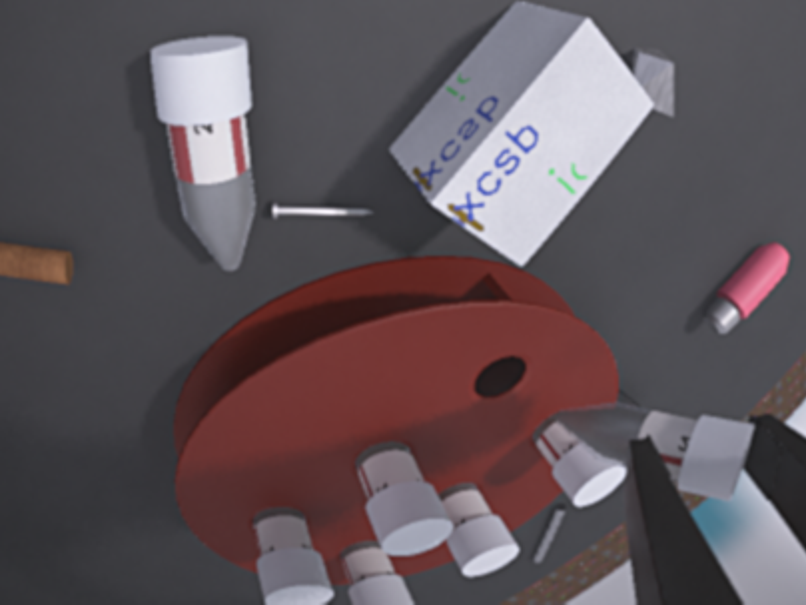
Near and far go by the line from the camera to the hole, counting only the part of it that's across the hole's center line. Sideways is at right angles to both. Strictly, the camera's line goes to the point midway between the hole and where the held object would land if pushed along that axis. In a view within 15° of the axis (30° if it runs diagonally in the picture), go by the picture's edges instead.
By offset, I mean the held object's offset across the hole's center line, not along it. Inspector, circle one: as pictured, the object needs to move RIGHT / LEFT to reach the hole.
Left
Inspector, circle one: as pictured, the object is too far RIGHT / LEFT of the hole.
Right
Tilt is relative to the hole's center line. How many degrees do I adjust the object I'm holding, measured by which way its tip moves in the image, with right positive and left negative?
31°
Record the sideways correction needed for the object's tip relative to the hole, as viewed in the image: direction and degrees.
Right, 31°
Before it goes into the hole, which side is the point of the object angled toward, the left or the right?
It's angled toward the left.
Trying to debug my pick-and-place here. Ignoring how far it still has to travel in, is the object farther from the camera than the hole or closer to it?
Farther
